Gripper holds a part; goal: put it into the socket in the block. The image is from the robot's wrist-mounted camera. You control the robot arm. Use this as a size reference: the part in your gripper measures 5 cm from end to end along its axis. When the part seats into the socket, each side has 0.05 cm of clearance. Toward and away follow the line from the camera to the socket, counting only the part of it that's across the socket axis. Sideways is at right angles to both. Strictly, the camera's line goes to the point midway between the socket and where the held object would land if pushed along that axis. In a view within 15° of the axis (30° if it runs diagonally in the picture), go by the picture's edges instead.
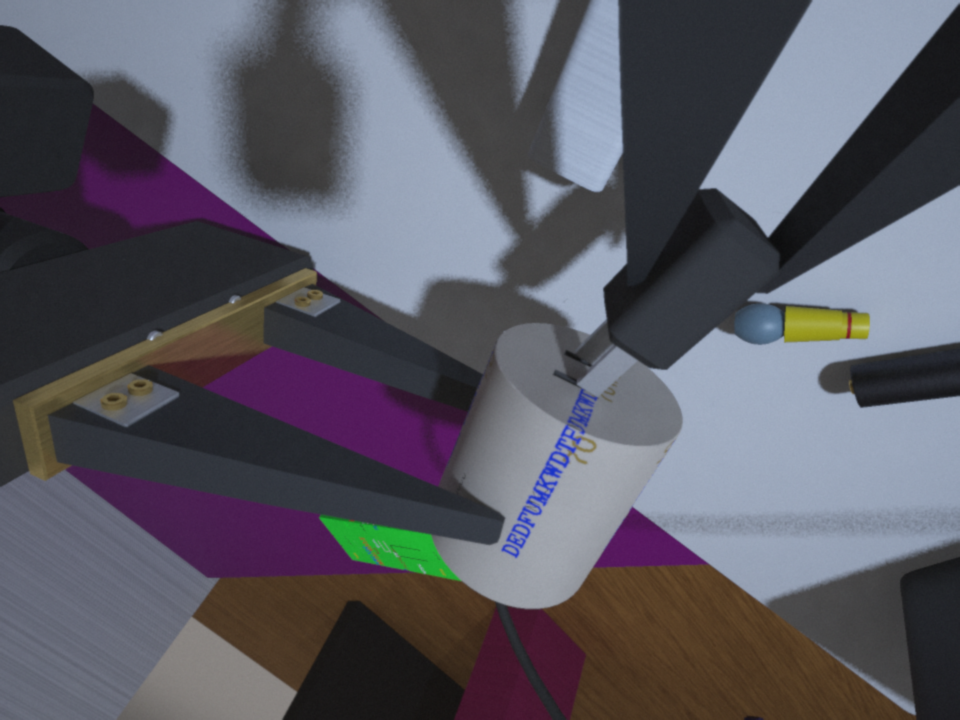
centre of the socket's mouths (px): [573, 368]
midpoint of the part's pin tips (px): [584, 373]
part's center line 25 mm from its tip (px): [657, 304]
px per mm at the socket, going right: 4.0
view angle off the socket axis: 62.9°
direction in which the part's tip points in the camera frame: [-0.56, 0.64, 0.53]
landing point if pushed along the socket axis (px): [582, 378]
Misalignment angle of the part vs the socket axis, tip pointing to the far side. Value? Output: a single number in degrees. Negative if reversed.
+0.3
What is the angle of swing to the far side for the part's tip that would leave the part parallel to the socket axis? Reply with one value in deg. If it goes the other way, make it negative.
-0.3
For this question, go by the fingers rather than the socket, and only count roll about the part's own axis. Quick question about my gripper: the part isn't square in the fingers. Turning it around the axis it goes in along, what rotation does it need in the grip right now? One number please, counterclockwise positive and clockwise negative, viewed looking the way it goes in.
3.6°
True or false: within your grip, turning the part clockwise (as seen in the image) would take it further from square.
True
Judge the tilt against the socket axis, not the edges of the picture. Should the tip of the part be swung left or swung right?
It should be swung right.
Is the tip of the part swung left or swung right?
It's swung left.
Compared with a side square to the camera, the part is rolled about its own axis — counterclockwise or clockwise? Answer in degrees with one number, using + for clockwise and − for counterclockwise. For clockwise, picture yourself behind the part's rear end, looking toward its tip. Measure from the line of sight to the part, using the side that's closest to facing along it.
-27.5
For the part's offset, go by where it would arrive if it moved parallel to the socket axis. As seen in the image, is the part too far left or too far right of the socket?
Too far right
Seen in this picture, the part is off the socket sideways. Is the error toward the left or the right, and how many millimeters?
Toward the right, 3 mm
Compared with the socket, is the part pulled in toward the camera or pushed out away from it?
Pulled in
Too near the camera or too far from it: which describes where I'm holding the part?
Too near the camera.
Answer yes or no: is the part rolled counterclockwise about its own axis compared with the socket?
yes
